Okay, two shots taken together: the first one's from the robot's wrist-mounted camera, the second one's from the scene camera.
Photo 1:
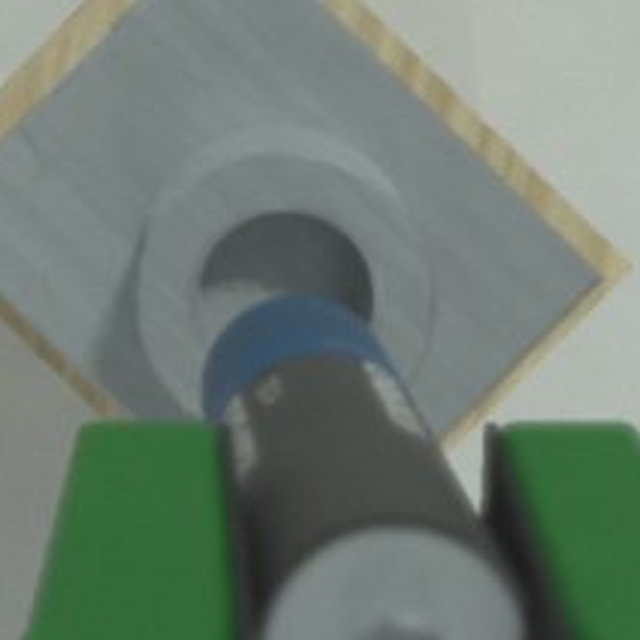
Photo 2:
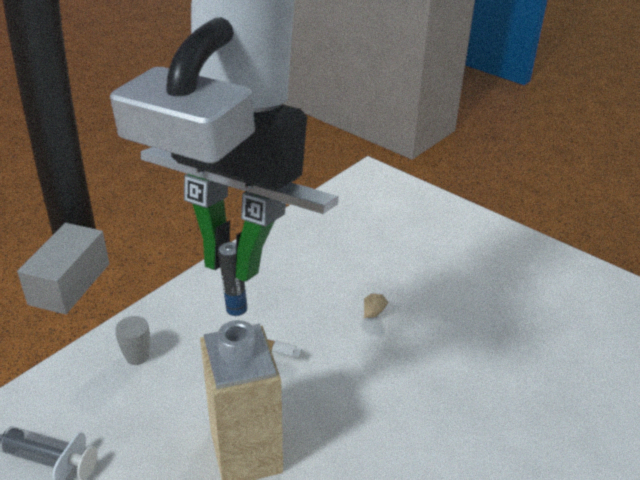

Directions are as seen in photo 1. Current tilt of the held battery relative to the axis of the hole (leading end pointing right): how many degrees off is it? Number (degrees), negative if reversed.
-3

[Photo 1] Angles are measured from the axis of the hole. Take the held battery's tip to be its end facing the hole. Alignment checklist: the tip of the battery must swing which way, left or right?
right

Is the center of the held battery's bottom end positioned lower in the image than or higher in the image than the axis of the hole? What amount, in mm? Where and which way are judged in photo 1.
2.2 mm lower
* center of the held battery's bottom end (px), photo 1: [296, 390]
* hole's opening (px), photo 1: [286, 301]
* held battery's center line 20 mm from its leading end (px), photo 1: [326, 473]
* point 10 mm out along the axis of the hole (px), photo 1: [291, 329]
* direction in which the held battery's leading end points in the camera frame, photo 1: [-0.01, -0.02, 1.00]
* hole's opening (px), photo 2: [236, 332]
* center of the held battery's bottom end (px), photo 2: [236, 309]
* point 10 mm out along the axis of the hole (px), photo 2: [235, 321]
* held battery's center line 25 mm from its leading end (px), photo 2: [233, 279]
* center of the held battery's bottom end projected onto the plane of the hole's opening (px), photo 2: [238, 330]
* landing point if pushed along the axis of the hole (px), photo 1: [285, 328]
